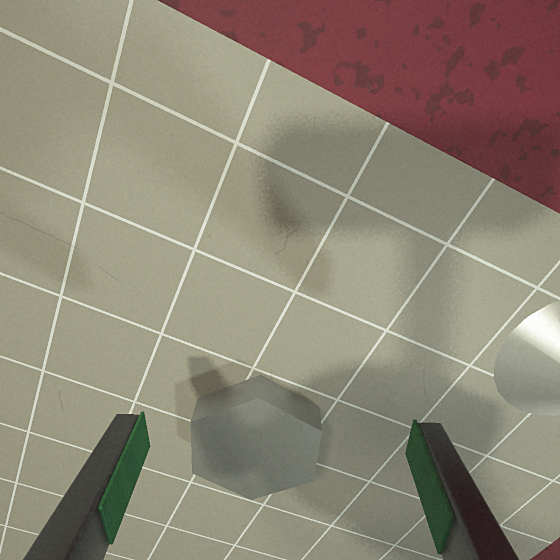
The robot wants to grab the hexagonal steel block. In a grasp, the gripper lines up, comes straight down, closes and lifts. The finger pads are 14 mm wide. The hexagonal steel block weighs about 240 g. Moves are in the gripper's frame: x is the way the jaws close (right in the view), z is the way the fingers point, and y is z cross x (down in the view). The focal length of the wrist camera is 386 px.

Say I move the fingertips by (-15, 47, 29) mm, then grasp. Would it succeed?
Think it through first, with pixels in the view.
Open fingertips: (149, 455) and (332, 460)
Their height above the table: 15 mm
Way in: clear.
Between the pads: nothing. They close 2 mm short of it.
Answer: No.

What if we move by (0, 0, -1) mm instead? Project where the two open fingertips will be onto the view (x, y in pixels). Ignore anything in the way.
(147, 430) and (409, 438)

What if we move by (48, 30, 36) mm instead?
(306, 415) and (491, 420)
